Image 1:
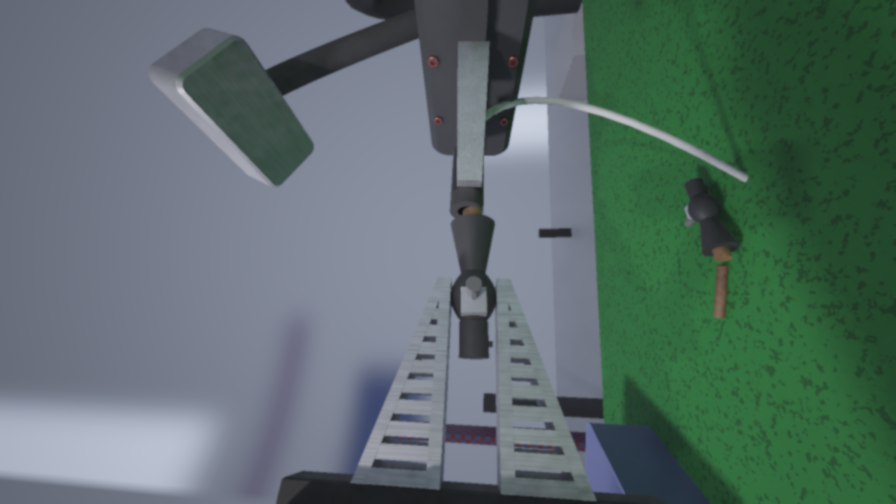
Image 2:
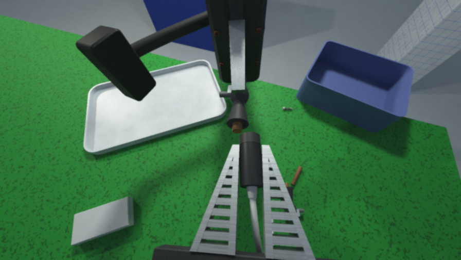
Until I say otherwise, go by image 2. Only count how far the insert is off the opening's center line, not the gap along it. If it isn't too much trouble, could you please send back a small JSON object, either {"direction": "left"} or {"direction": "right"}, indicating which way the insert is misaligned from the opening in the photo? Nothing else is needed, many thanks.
{"direction": "left"}
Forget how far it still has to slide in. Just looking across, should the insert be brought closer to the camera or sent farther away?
closer
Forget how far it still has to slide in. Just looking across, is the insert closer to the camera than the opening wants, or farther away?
farther away
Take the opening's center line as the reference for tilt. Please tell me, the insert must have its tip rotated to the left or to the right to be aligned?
To the right.
